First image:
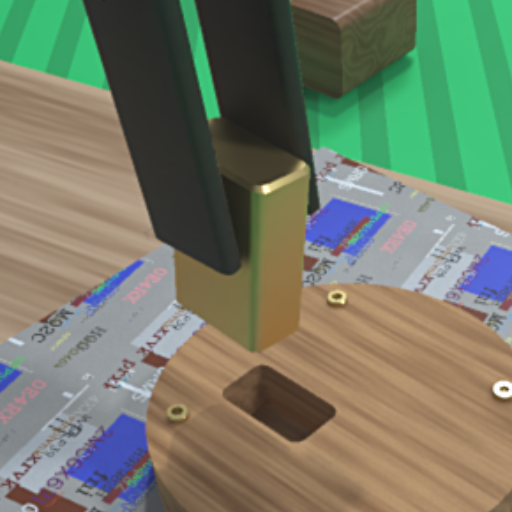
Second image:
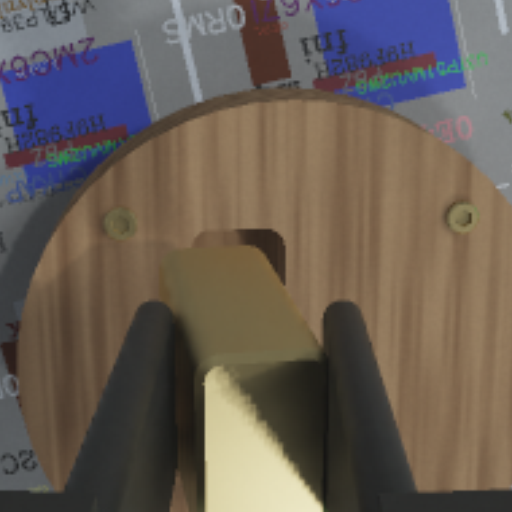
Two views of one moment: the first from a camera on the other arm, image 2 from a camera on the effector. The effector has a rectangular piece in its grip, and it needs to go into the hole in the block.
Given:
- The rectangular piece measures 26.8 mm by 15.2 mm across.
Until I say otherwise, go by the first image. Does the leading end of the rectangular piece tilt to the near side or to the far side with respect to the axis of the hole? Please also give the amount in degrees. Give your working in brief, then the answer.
If it were straight, the rectangular piece would be seen about 51° from end-on
It's seen about 53° from end-on
Its back end leans 53 - 51 = 2° to the far side, so its leading end points to the near side
Answer: 2° to the near side
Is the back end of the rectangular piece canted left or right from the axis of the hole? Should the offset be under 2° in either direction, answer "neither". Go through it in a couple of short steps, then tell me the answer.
Leading end at [237, 315]
30 mm back along its center line: [238, 192]
If it were straight, that would be at [220, 195]
The difference has a component of 18.3 px right
At about 5.05 px/mm, that's 18.3 / 5.05 = 3.6 mm
Its back end leans asin(3.6 / 30) = 7° that way, so its leading end points left
Answer: right
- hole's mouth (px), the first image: [278, 402]
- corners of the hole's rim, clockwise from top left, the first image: [217, 393], [261, 361], [341, 410], [296, 446]
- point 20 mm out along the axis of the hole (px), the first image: [271, 338]
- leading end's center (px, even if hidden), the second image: [213, 334]
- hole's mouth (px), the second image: [238, 308]
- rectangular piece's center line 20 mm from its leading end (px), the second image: [236, 393]
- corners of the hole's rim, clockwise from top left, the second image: [191, 230], [285, 228], [284, 382], [194, 385]
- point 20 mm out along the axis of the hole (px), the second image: [246, 348]
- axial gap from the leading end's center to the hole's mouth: 27.3 mm
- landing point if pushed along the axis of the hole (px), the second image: [207, 281]
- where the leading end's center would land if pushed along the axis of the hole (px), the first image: [249, 404]
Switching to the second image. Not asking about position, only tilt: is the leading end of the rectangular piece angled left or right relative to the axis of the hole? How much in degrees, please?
6° left
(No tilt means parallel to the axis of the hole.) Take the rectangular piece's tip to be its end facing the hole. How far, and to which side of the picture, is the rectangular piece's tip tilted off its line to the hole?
6° to the left
